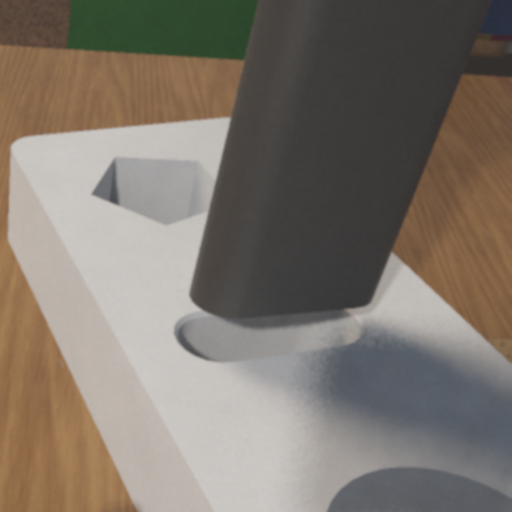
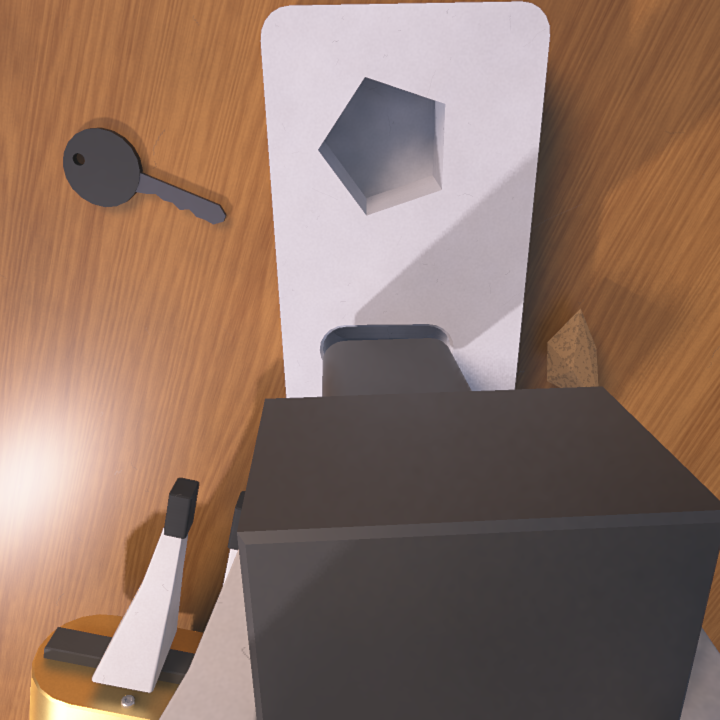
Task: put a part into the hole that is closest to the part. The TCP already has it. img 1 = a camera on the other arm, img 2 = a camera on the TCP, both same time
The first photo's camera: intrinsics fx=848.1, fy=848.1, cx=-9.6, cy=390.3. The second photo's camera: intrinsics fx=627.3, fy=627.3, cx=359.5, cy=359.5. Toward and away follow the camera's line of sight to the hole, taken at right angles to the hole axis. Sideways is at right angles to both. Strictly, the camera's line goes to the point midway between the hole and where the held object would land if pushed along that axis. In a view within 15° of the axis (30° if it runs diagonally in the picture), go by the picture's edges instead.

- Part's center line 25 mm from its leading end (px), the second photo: (395, 394)
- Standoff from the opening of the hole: 8.9 mm
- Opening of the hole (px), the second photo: (386, 349)
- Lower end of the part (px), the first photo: (281, 294)
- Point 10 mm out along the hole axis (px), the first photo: (282, 289)
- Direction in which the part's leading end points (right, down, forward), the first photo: [-0.06, 0.79, 0.62]
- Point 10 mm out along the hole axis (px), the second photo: (387, 362)
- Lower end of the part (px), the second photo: (387, 361)
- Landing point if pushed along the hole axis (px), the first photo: (271, 328)
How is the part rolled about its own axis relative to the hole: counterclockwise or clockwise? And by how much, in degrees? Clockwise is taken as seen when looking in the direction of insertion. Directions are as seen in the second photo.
0 degrees
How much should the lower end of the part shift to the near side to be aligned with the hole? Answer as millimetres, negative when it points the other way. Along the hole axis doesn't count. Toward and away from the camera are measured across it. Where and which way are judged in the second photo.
0.1
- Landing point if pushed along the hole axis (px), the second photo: (386, 350)
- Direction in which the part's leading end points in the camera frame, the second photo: [-0.05, -0.36, 0.93]
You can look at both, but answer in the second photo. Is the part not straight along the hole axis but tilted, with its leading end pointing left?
Yes
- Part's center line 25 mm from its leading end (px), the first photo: (317, 182)
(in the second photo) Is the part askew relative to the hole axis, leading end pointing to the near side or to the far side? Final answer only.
Far side
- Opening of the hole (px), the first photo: (271, 327)
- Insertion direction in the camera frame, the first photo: [-0.02, 0.74, 0.67]
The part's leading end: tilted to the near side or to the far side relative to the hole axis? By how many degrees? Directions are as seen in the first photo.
5 degrees to the near side
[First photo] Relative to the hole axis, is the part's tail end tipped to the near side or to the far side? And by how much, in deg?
5 degrees to the far side
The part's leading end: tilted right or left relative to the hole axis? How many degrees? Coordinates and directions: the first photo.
1 degree left
